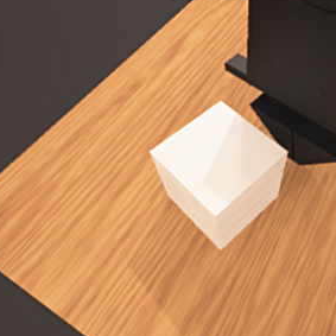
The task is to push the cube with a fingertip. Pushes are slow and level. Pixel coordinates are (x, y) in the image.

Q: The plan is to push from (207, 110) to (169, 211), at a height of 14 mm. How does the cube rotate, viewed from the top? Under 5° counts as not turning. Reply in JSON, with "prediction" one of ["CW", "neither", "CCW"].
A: {"prediction": "CCW"}
